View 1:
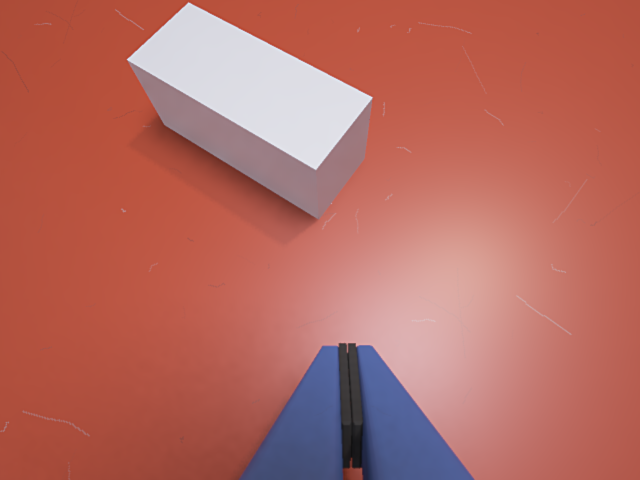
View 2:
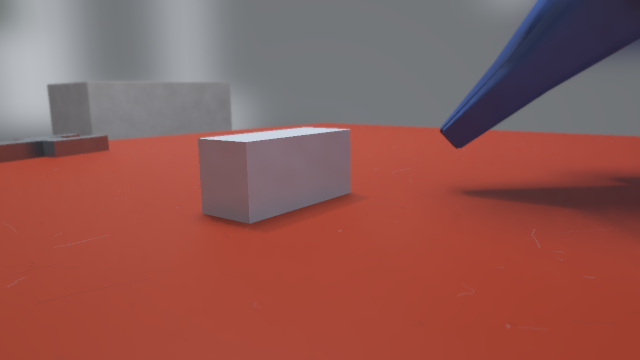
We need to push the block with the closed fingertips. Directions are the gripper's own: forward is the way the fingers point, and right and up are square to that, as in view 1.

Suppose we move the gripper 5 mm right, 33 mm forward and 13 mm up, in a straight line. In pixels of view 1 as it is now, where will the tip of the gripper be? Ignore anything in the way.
(361, 242)

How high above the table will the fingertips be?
10 mm

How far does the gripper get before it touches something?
All the way

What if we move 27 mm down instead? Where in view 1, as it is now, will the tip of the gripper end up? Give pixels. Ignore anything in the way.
(345, 451)

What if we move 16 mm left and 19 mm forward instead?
(281, 312)
